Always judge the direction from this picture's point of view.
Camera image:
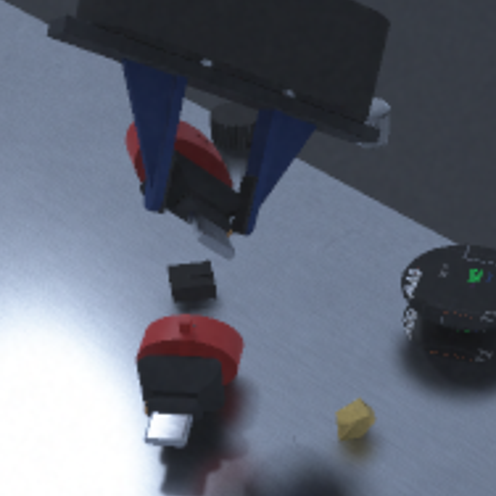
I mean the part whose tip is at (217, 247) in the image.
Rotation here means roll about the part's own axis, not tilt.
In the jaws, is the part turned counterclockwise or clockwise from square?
clockwise
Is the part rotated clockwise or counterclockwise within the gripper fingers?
clockwise
